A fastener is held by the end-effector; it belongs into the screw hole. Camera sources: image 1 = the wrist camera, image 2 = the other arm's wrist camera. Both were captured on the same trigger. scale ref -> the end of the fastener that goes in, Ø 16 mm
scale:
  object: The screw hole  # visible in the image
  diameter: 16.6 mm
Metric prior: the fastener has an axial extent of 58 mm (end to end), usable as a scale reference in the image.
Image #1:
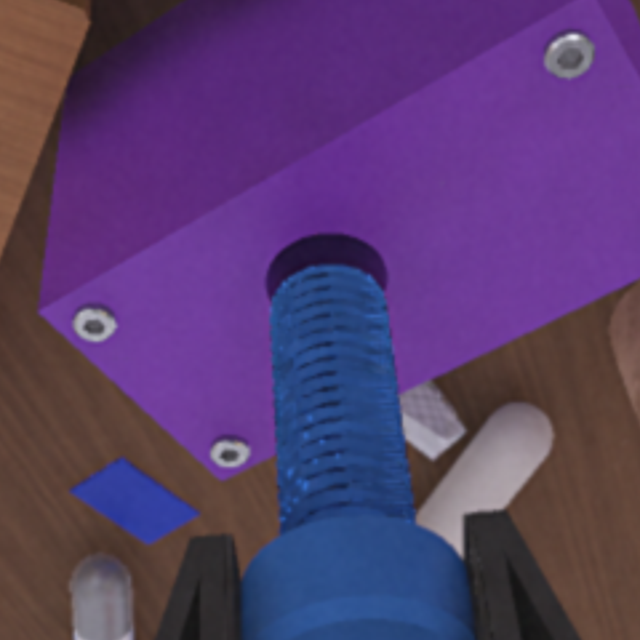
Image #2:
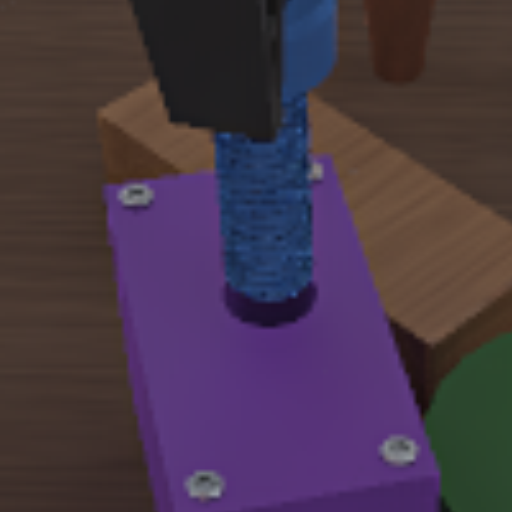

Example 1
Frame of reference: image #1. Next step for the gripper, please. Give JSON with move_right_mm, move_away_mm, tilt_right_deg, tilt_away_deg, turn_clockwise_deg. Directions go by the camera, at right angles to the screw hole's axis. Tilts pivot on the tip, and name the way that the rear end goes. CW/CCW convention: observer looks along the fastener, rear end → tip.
{"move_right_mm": 0.1, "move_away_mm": 0.1, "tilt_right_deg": 0, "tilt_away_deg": 0, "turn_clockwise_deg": 0}
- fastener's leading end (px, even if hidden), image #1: x=328, y=307
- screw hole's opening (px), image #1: x=326, y=281
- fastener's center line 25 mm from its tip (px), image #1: x=340, y=445
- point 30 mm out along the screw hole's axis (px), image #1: x=341, y=443
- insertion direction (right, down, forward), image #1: [-0.03, -0.73, 0.69]
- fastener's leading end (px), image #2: x=269, y=271
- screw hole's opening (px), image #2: x=269, y=293
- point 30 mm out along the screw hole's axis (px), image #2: x=262, y=162
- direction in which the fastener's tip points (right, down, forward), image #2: [-0.06, 0.65, 0.75]
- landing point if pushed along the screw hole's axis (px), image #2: x=270, y=293
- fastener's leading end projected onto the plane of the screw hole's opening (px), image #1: x=325, y=281
